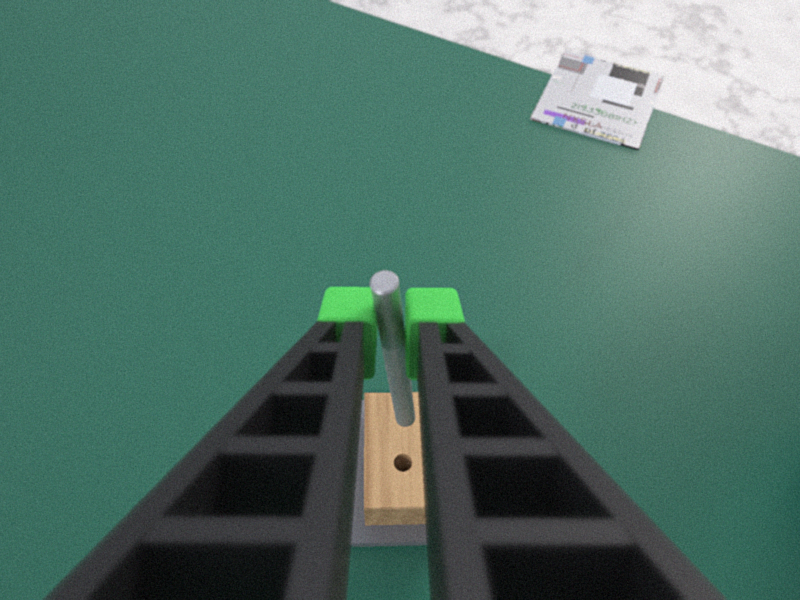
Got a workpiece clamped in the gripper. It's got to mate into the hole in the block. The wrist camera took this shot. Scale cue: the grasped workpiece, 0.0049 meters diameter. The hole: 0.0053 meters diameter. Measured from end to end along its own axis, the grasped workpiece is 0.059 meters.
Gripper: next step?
Swing the workpiece's top 5° to the right and 4° away from the viewer, pivoting on its tip. Then push it straight in.
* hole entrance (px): [402, 462]
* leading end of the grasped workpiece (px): [405, 418]
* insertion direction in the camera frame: [-0.02, 0.59, 0.81]
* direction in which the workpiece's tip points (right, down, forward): [0.07, 0.54, 0.84]
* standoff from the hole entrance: 27.8 mm
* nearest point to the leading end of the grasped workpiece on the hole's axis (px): [405, 418]
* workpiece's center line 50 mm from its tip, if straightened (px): [412, 296]
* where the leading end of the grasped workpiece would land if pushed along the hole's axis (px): [403, 462]
